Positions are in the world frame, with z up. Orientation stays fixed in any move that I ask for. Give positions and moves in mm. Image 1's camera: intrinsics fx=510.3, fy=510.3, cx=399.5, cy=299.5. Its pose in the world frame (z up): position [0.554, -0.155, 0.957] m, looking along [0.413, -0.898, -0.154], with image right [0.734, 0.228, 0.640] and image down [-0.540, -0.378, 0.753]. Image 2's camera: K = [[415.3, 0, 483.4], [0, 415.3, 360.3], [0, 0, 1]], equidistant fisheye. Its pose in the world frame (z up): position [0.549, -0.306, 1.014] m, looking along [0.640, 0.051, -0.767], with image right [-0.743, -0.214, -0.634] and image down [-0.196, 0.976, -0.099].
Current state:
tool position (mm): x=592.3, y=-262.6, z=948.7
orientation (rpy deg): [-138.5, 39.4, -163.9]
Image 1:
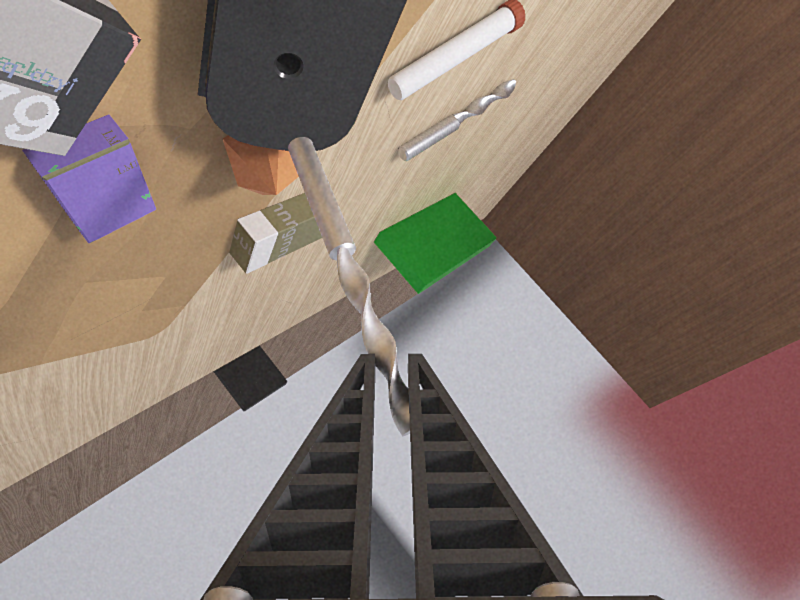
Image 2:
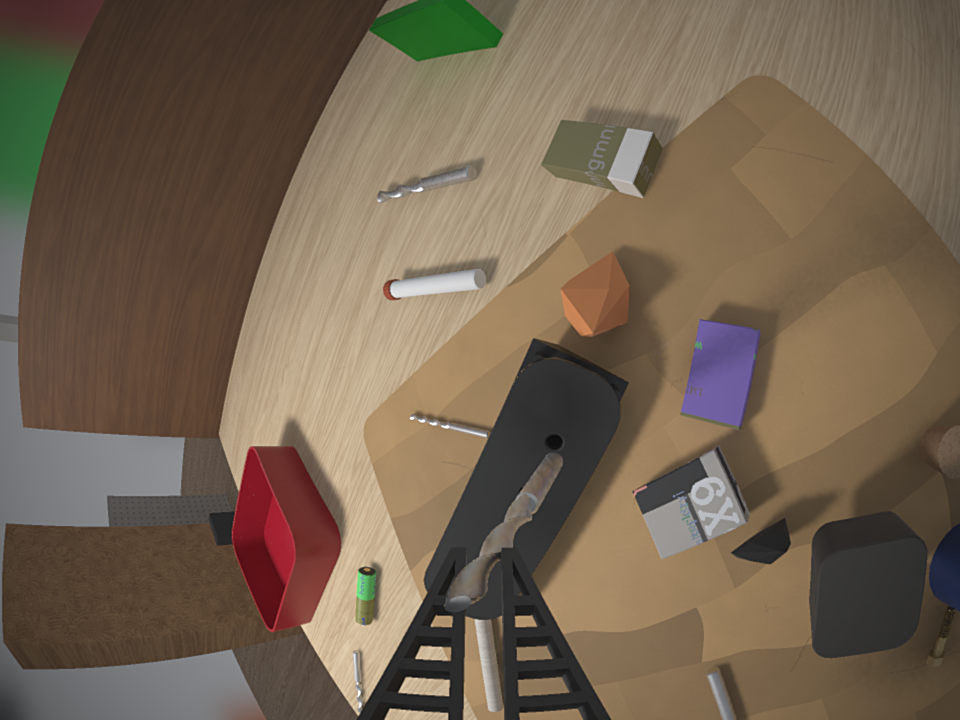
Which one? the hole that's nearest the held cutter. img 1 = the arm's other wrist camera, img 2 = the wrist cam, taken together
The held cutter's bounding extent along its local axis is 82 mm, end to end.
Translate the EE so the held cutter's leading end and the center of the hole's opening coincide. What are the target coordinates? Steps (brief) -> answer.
Now at x=592.3, y=-262.6, z=948.7
Move by x=14.4, y=-0.5, z=-24.5
x: 592.3 + 14.4 = 606.7
y: -262.6 - 0.5 = -263.1
z: 948.7 - 24.5 = 924.2
Final answer: x=606.7, y=-263.1, z=924.2
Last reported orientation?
[-138.5, 39.4, -163.9]
